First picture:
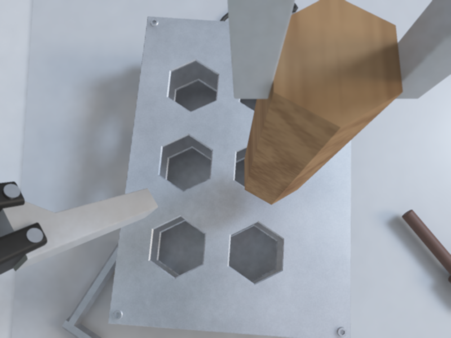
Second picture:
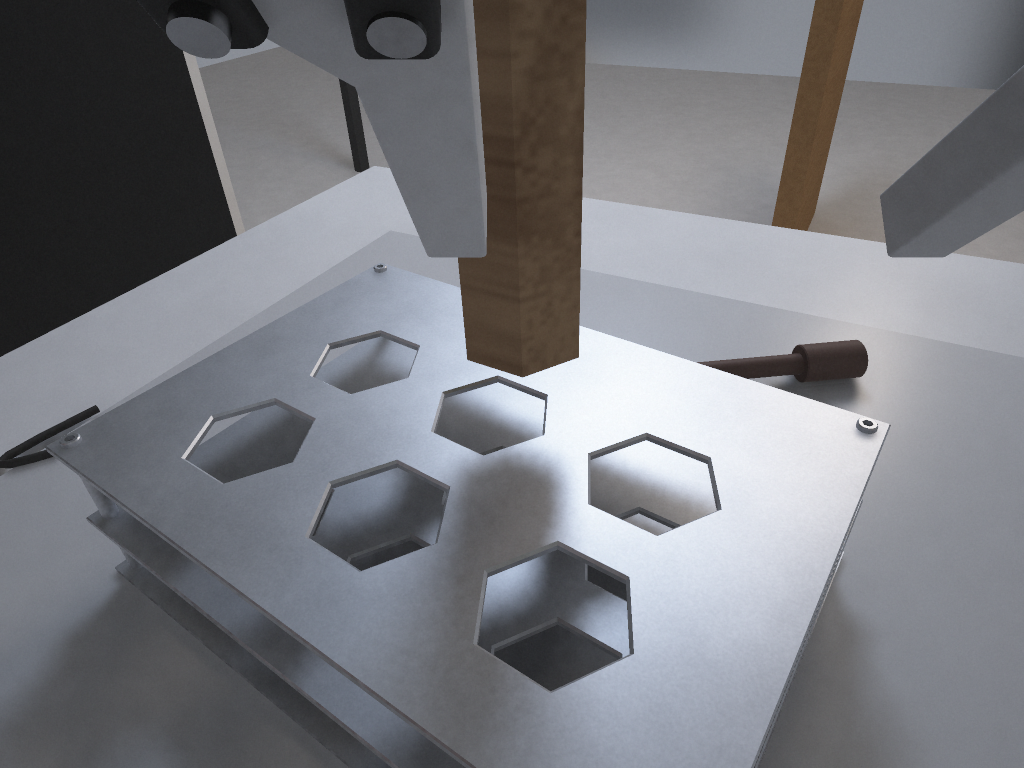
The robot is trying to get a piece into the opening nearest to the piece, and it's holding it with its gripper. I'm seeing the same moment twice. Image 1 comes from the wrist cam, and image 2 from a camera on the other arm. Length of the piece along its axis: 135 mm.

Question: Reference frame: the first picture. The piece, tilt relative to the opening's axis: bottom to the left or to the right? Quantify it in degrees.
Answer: 0.0°
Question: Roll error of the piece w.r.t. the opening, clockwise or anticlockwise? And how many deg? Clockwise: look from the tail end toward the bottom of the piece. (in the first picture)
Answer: 4.2° anticlockwise
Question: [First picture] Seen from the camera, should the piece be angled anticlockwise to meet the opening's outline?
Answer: No
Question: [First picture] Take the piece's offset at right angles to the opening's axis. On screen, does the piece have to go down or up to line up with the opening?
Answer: Up
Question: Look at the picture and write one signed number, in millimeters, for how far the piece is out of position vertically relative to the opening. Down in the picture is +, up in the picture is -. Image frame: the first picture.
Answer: +10.4 mm
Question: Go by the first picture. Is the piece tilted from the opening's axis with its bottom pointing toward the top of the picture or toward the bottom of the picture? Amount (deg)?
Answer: 0.0°
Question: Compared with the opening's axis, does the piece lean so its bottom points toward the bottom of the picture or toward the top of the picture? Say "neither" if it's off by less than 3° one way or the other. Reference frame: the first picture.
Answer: neither
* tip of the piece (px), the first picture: [270, 174]
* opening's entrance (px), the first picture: [260, 167]
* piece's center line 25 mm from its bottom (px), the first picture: [276, 164]
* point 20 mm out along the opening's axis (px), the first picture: [263, 160]
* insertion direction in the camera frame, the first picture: [0.00, 0.22, 0.98]
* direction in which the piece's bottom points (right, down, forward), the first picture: [0.00, 0.22, 0.98]
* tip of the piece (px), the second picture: [523, 341]
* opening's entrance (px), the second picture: [491, 412]
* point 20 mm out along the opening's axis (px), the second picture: [487, 358]
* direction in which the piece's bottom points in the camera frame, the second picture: [0.04, 0.81, 0.58]
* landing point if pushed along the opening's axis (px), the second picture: [525, 417]
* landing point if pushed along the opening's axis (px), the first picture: [265, 183]
